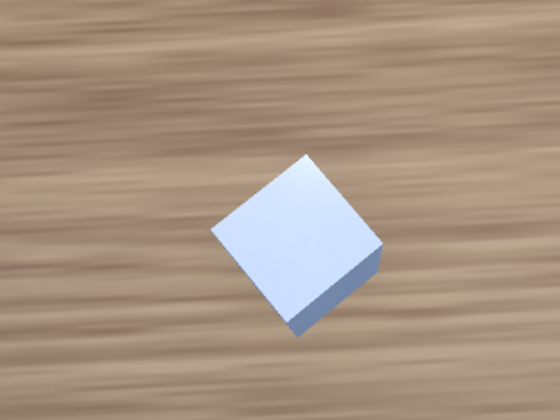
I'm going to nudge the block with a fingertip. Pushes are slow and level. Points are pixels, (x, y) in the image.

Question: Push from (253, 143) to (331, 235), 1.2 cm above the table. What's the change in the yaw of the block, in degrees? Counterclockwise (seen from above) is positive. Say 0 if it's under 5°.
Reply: -36
